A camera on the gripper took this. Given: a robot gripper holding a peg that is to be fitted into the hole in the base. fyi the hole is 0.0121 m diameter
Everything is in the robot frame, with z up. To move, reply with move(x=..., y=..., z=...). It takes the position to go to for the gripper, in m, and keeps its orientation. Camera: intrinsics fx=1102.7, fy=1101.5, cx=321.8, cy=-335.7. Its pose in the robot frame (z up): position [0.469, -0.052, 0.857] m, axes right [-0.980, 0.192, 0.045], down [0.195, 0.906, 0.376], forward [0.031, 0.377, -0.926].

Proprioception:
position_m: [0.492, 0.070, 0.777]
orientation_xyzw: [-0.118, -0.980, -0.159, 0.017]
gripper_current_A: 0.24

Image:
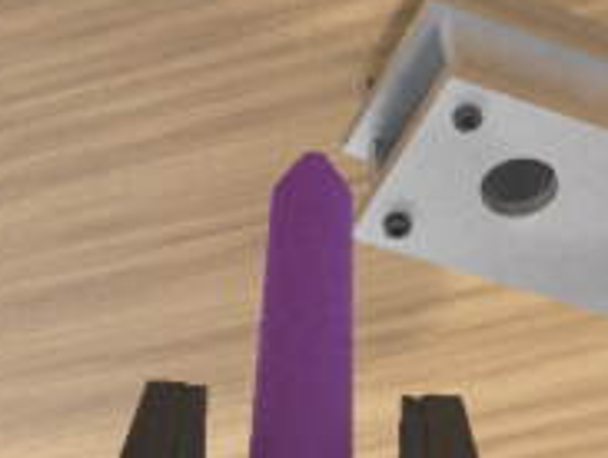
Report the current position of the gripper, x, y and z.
[0.492, 0.070, 0.777]

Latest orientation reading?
[-0.118, -0.980, -0.159, 0.017]

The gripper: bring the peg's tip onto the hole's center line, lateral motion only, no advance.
move(x=0.463, y=0.085, z=0.777)
